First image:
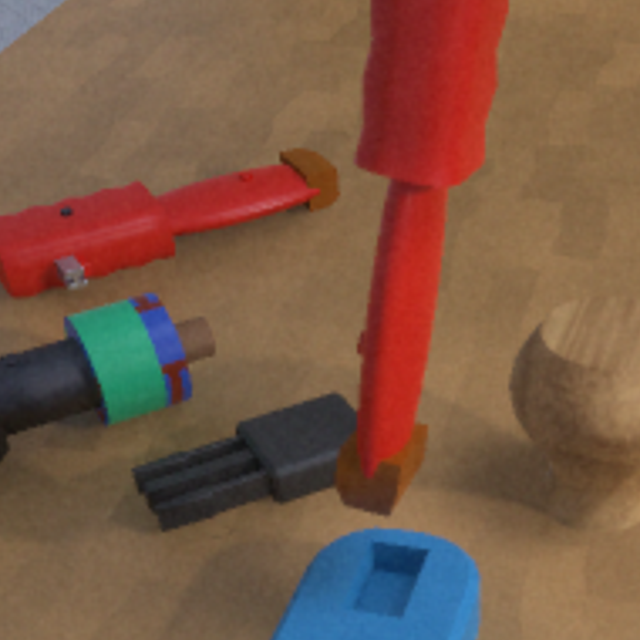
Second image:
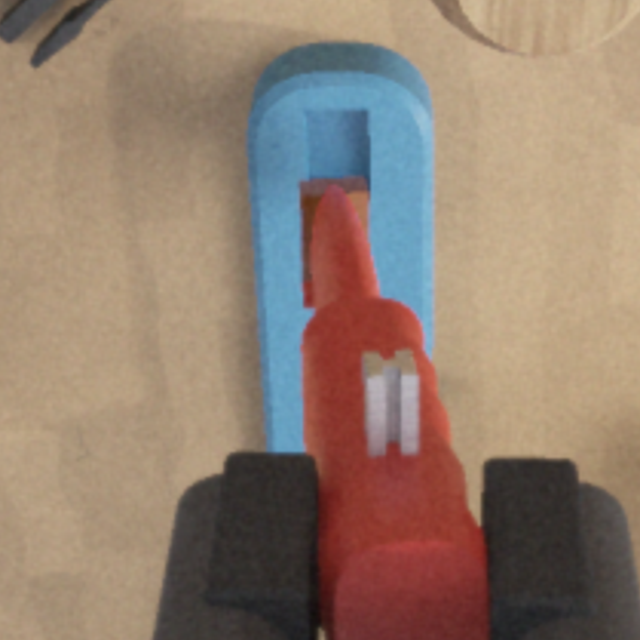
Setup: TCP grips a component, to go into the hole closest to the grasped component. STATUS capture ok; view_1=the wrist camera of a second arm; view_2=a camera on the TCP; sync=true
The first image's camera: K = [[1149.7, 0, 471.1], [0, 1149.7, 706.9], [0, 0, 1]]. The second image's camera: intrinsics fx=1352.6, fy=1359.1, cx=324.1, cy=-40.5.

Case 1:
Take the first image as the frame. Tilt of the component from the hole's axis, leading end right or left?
Left
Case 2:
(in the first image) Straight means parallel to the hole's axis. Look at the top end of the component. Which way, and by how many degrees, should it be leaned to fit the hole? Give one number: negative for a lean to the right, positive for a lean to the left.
+11°
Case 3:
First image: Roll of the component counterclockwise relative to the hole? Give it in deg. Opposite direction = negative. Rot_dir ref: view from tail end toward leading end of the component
0
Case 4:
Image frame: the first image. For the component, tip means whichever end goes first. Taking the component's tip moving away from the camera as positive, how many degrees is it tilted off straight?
-10°
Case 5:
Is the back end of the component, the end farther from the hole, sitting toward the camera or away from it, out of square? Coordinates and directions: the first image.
Away from it
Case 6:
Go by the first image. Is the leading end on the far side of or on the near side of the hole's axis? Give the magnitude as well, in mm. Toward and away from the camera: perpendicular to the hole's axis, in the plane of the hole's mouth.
0.3 mm to the far side
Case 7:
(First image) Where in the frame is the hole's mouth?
(386, 578)
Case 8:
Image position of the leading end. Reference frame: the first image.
(377, 495)
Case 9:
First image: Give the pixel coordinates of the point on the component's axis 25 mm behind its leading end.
(399, 333)
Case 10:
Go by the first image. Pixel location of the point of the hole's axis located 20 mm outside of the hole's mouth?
(377, 477)
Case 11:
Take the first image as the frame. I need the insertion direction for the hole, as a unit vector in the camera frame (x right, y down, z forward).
[0.01, 0.67, 0.74]
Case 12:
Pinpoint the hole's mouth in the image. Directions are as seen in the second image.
(337, 155)
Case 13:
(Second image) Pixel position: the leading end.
(330, 220)
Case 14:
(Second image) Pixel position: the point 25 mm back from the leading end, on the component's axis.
(346, 302)
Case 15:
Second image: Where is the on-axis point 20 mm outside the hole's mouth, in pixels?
(331, 236)
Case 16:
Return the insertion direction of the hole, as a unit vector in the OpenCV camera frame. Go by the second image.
[0.05, -0.44, 0.90]
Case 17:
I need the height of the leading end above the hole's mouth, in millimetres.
16.5
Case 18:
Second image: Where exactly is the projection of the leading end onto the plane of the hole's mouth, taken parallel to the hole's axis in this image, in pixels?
(335, 154)
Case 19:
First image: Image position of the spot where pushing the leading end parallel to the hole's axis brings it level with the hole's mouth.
(385, 577)
